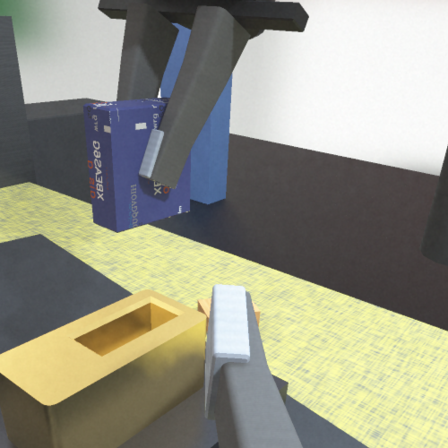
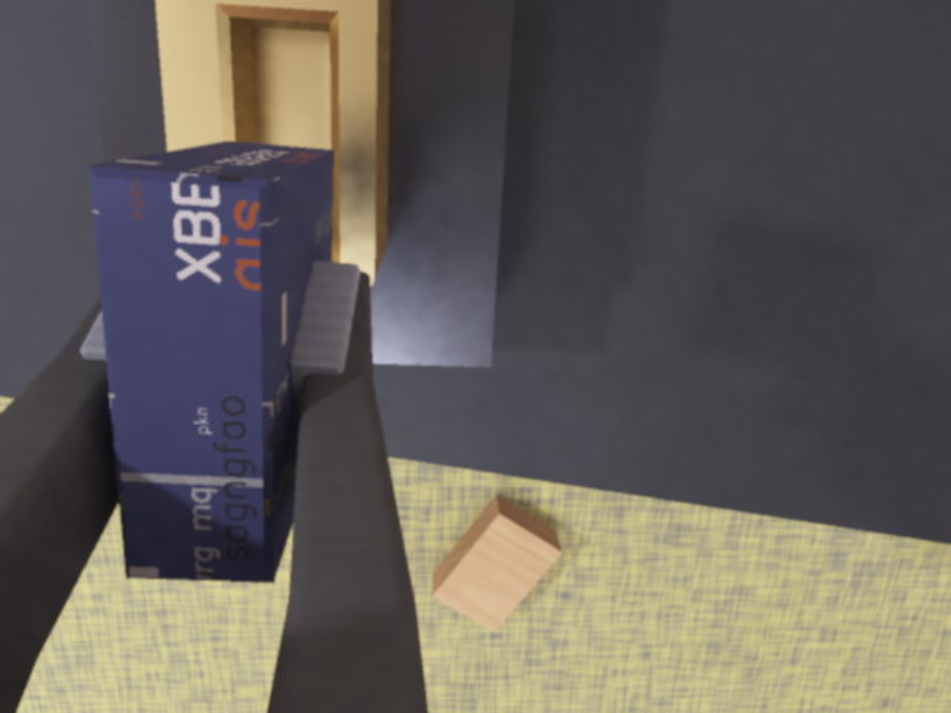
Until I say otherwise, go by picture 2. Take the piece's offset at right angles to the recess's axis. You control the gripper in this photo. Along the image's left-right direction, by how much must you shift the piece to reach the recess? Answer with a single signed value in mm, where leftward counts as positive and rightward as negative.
+7 mm
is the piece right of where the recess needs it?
yes
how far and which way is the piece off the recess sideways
7 mm right
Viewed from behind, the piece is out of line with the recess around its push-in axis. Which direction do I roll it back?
Counterclockwise
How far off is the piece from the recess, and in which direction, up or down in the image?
20 mm down
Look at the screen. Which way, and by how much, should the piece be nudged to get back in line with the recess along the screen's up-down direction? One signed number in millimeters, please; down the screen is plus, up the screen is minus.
-20 mm
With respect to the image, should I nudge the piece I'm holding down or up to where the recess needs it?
up
